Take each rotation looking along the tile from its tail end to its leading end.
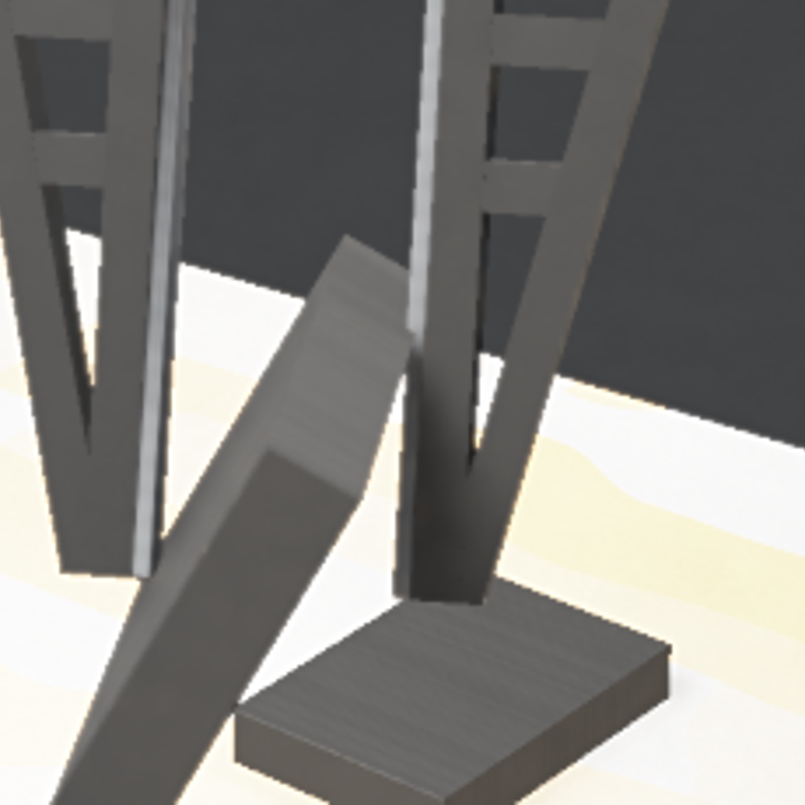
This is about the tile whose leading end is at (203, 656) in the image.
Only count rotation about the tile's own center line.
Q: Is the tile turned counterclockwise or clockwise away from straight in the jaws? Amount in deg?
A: counterclockwise, 28°
